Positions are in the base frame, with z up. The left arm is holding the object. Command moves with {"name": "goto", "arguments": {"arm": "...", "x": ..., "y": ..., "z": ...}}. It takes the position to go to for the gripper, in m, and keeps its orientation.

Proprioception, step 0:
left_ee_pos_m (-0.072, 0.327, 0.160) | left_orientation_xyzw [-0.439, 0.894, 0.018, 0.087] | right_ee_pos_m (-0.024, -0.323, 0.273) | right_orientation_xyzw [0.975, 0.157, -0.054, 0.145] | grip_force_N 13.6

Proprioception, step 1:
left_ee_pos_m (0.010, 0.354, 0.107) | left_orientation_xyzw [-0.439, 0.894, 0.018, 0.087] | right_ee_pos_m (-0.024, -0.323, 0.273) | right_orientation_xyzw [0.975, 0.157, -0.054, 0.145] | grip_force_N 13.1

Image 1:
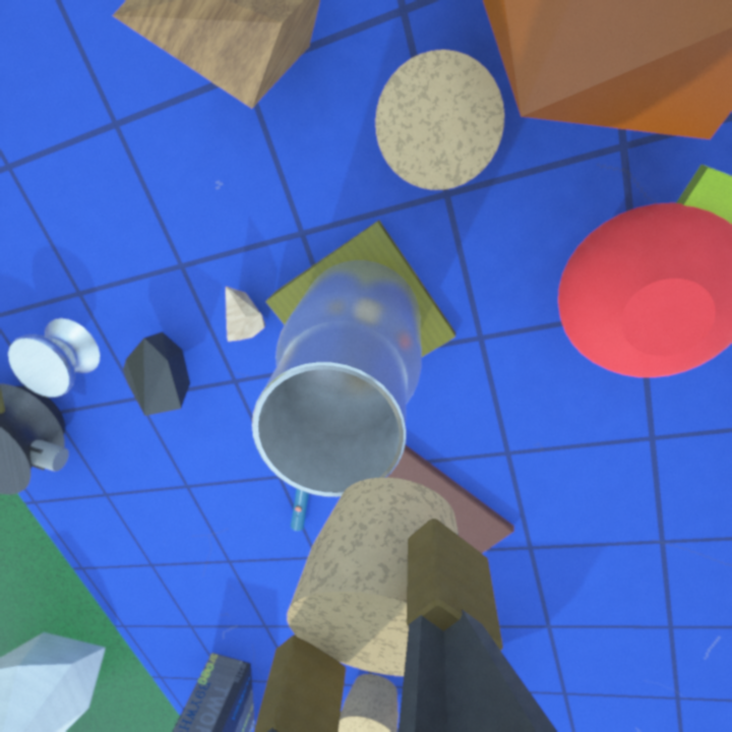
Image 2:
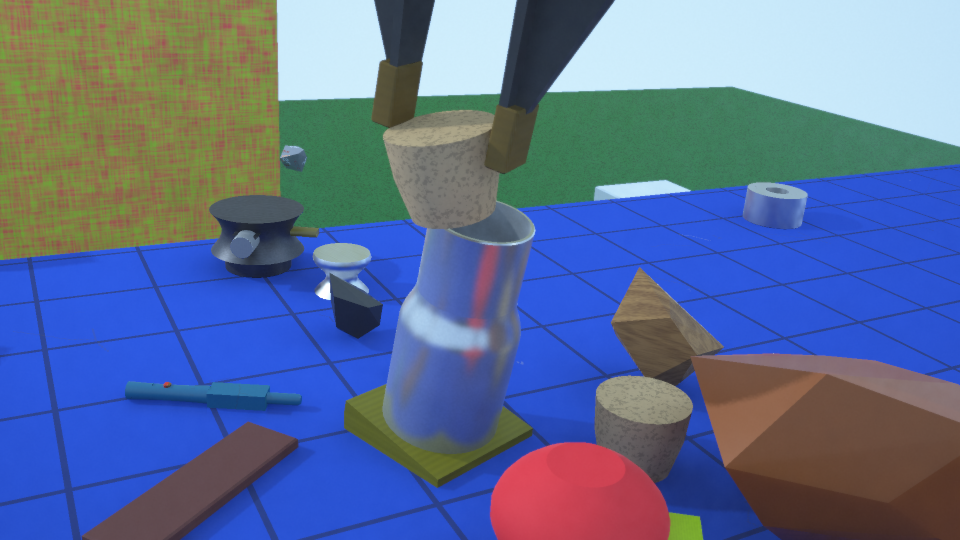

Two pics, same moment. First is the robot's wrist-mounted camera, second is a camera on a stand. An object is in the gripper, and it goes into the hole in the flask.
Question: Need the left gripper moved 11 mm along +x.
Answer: {"name": "goto", "arguments": {"arm": "left", "x": 0.021, "y": 0.354, "z": 0.107}}
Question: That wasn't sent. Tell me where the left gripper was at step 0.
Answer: (-0.072, 0.327, 0.160)
